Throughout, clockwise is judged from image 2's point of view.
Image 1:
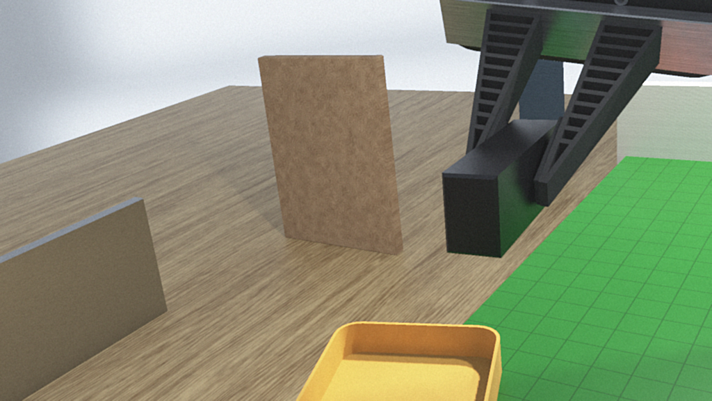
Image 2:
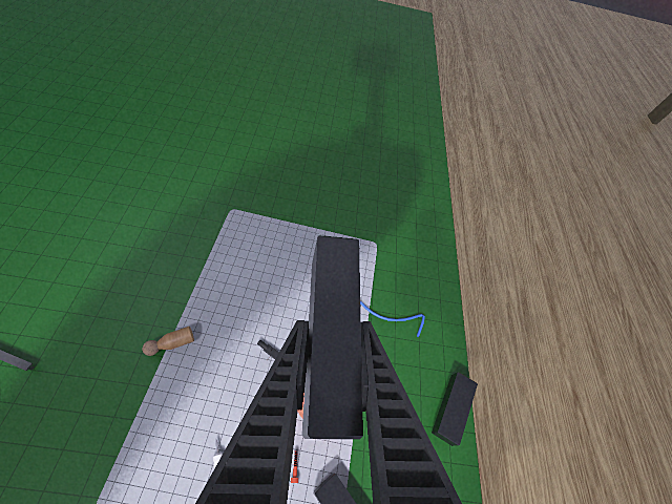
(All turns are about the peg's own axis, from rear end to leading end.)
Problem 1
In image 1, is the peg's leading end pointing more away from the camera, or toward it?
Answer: Toward

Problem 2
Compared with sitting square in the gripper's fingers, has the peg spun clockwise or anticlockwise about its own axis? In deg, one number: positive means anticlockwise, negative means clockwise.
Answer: -8
